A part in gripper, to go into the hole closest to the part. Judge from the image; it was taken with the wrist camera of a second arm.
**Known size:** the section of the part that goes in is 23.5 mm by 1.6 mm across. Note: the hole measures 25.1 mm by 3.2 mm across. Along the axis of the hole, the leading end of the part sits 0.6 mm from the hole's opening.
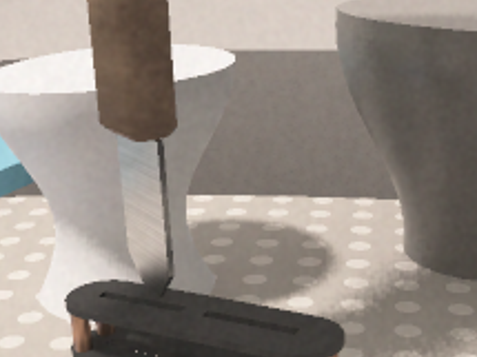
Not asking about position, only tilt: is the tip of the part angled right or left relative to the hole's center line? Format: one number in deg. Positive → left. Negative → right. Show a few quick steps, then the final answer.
Tip at (153, 290)
50 mm back along its center line: (135, 101)
If it were straight, that would be at (137, 101)
The difference has a component of 2.2 px left
At about 4.2 px/mm, that's 2.2 / 4.2 = 0.5 mm
Its top leans asin(0.5 / 50) = 1° that way, so its tip points right
=> -1
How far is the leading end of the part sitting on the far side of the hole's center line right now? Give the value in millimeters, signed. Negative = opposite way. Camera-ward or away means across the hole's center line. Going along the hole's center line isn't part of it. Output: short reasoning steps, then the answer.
Tip at (153, 290), hole at (141, 301)
Gap along the axis ≈ 0.6 mm
Pushed straight in, it lands at (153, 292)
Its miss has a component of 8.2 px to the far side
Scale that way ≈ 1.58 px/mm
Offset = 8.2 / 1.58 = 5.2 mm
=> 5.2
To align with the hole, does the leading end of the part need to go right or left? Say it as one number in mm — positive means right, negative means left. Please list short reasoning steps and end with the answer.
Tip at (153, 290), hole at (141, 301)
Gap along the axis ≈ 0.6 mm
Pushed straight in, it lands at (153, 292)
Its miss has a component of 12.6 px right
Scale that way ≈ 3.9 px/mm
Offset = 12.6 / 3.9 = 3.2 mm
=> -3.2
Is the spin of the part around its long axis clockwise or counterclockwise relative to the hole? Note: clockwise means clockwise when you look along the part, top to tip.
Clockwise
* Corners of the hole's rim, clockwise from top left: (97, 296), (105, 291), (187, 306), (180, 312)
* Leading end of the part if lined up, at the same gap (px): (141, 299)
